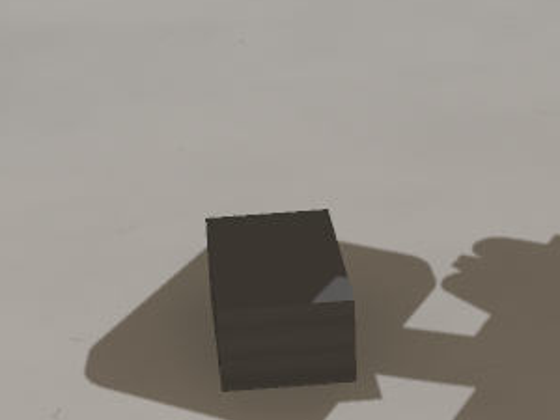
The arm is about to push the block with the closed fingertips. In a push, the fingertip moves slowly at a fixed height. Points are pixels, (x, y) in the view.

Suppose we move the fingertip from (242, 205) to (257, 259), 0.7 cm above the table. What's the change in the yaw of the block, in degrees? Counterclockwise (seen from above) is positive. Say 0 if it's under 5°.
0
